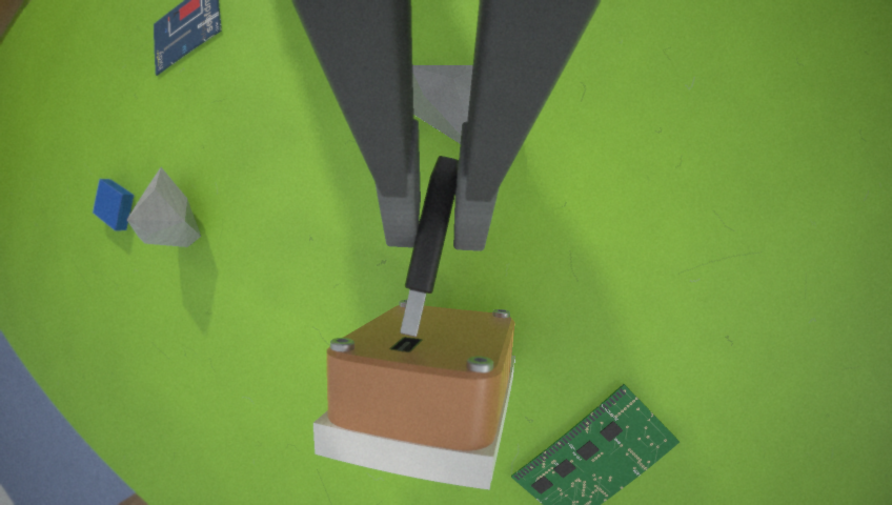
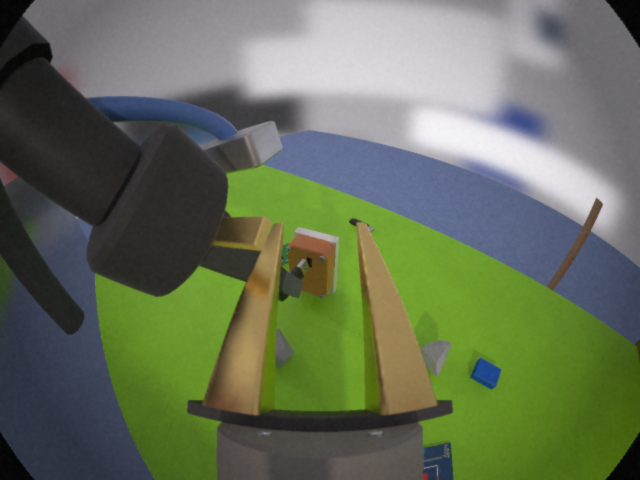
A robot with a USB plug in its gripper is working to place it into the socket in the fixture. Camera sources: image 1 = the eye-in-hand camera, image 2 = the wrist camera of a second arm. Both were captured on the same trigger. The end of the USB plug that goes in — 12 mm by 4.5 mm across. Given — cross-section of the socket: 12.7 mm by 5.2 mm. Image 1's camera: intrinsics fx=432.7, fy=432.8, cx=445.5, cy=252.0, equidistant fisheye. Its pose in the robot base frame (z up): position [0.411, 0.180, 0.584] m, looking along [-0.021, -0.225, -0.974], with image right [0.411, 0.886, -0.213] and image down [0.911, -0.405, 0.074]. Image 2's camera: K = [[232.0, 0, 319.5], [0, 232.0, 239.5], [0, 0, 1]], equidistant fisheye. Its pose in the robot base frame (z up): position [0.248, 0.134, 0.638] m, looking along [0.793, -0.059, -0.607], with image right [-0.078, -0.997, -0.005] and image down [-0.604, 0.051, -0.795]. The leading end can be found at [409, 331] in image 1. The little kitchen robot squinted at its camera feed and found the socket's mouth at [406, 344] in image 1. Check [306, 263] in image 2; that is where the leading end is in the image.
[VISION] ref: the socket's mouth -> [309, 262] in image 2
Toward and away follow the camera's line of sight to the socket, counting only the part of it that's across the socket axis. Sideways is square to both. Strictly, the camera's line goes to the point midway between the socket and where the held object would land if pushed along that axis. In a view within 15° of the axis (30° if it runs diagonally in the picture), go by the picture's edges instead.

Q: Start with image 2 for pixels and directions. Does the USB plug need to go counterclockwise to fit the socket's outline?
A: No
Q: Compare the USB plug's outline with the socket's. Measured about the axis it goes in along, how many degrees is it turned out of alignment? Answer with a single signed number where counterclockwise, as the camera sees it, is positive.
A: +13 degrees
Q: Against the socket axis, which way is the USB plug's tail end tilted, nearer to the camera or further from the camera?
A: Further
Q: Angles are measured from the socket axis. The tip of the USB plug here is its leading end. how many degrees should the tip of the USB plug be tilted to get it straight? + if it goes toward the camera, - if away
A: -12°
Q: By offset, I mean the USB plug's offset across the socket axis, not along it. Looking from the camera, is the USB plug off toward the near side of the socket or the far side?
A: Near side
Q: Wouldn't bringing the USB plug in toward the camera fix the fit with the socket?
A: No
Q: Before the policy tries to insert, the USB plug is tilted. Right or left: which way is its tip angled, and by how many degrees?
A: Right, 3 degrees
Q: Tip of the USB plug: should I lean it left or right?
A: Left.
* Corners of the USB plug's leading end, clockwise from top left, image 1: [402, 327], [418, 330], [416, 337], [399, 333]
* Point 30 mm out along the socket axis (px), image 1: [411, 238]
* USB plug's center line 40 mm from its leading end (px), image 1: [441, 190]
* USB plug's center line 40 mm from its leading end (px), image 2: [283, 291]
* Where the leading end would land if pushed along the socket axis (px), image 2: [308, 260]
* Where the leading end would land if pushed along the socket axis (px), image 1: [408, 347]
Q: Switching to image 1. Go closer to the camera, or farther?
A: Farther.
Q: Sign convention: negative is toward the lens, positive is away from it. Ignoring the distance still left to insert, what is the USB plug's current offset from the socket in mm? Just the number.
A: -2.6
